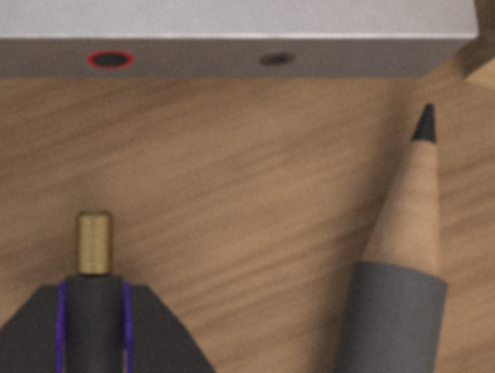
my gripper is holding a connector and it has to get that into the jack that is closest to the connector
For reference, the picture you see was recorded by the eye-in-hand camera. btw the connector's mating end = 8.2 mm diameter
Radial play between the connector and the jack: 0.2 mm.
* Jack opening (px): (110, 59)
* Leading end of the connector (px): (94, 210)
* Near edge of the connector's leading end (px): (94, 210)
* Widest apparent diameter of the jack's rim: 38 px
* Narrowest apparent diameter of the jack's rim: 15 px
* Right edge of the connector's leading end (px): (107, 210)
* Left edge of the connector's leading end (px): (81, 210)
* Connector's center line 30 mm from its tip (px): (94, 353)
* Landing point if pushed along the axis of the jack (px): (94, 61)
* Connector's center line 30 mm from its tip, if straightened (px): (94, 357)
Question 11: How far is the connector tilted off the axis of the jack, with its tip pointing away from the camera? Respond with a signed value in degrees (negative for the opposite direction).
-10
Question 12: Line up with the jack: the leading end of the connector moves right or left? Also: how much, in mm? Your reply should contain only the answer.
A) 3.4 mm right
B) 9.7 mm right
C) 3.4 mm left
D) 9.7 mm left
A
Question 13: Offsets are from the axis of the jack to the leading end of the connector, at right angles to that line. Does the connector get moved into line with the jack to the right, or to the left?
right
